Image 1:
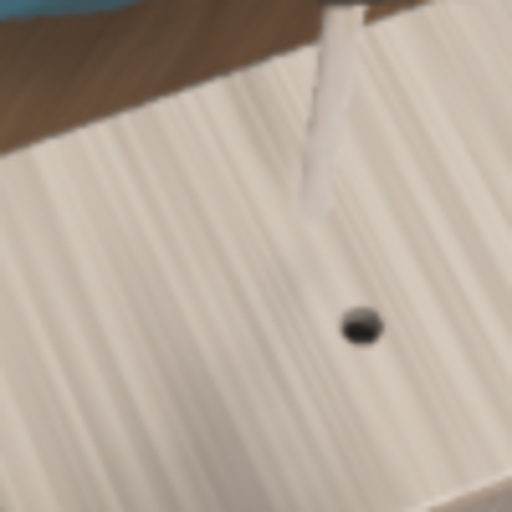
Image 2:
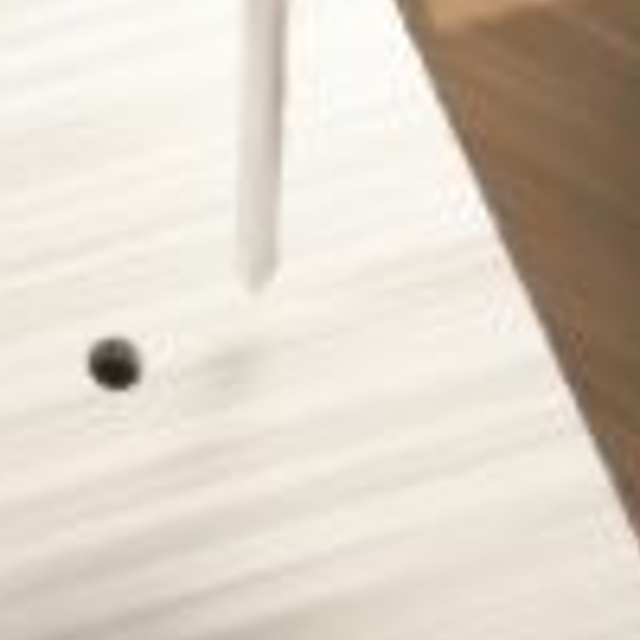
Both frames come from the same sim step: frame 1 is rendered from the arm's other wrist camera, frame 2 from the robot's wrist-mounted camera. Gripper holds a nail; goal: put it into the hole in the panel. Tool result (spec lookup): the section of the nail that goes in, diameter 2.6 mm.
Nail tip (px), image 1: [309, 223]
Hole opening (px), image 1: [361, 326]
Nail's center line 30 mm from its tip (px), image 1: [336, 60]
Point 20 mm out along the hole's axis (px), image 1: [386, 213]
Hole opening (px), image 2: [115, 363]
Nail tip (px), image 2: [253, 294]
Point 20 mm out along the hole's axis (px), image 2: [137, 212]
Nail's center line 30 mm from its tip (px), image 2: [264, 36]
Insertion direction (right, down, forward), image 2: [0.01, 0.50, 0.87]
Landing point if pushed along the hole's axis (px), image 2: [249, 312]
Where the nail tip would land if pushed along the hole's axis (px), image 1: [307, 237]

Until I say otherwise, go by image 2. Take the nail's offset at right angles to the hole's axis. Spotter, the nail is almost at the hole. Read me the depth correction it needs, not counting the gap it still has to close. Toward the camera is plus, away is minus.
+4.9 mm

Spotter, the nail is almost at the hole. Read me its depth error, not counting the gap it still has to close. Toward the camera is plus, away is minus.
-4.9 mm
